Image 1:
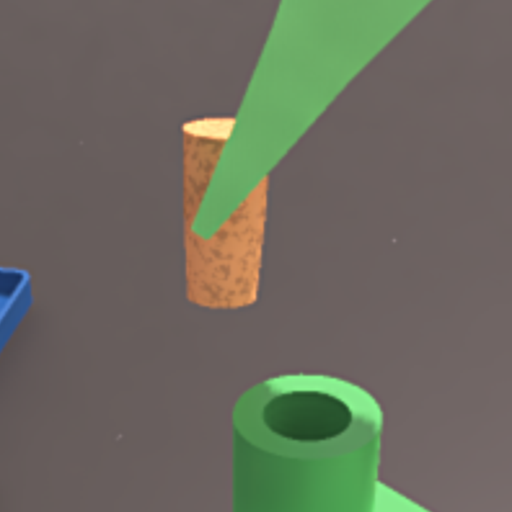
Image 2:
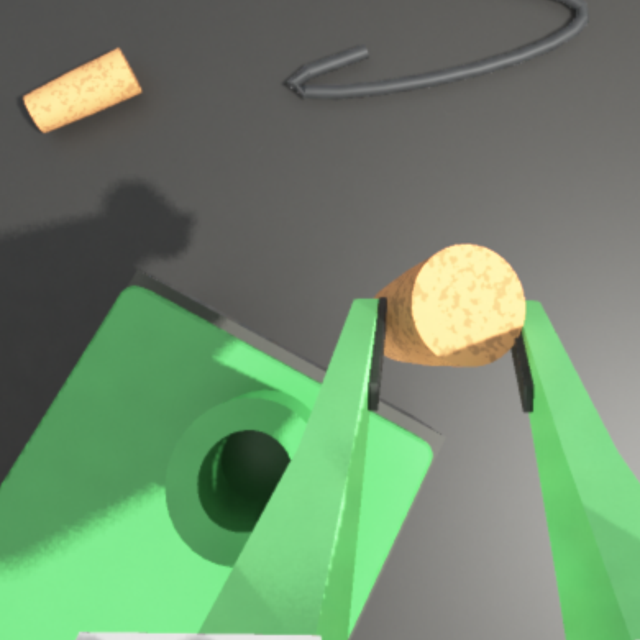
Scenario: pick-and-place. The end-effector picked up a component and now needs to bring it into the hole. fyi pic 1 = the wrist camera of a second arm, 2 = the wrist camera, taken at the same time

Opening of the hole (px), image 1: (306, 415)
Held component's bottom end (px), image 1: (221, 296)
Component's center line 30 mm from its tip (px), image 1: (226, 167)
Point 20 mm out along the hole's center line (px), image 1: (310, 333)
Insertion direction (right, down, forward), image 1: [0.04, 0.80, 0.60]
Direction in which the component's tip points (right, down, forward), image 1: [-0.01, 0.89, 0.45]
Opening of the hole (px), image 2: (246, 480)
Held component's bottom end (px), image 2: (404, 321)
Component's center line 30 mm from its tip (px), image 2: (452, 308)
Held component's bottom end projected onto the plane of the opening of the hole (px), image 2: (402, 322)
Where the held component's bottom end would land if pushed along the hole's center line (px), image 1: (221, 320)

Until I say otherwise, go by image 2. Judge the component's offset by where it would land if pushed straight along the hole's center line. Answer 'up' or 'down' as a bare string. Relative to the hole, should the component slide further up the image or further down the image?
down

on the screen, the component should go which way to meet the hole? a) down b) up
a

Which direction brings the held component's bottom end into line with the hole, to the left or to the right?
Left

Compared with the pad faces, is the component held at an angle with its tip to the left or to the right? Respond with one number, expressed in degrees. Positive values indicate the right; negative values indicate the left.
-17

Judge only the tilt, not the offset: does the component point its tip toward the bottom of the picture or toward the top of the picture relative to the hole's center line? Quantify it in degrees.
Down, 1°

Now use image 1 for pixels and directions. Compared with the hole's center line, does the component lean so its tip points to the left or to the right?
Left
